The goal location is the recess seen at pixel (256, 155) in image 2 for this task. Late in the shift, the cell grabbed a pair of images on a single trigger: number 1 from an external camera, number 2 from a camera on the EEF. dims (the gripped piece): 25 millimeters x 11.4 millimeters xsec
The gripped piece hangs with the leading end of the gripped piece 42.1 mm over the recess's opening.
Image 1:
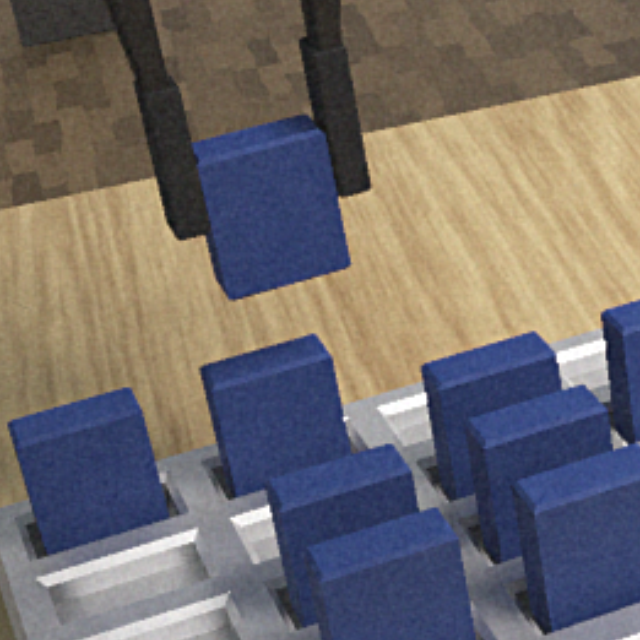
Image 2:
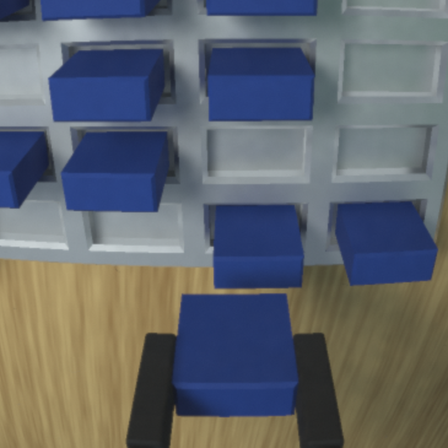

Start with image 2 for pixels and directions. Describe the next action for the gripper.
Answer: Move the gripped piece 7.4 mm to the right and 21.8 mm nearer to the camera. Then push it straight in.
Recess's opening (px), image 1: (320, 516)
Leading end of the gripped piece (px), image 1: (284, 275)
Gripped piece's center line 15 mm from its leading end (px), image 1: (268, 206)
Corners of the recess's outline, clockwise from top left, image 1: (239, 519), (378, 476), (402, 512), (260, 557)
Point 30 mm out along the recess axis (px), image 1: (292, 385)
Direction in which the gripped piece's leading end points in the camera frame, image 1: [0.12, 0.86, 0.49]
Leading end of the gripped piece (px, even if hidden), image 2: (234, 308)
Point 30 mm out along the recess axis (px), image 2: (261, 207)
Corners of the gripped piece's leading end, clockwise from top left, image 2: (185, 294), (282, 293), (280, 322), (187, 322)
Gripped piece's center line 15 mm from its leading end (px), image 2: (234, 352)
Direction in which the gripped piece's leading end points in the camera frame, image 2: [-0.01, -0.37, 0.93]
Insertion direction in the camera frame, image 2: [0.00, -0.36, 0.93]
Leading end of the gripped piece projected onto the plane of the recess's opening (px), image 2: (234, 219)
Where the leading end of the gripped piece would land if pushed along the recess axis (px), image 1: (321, 456)
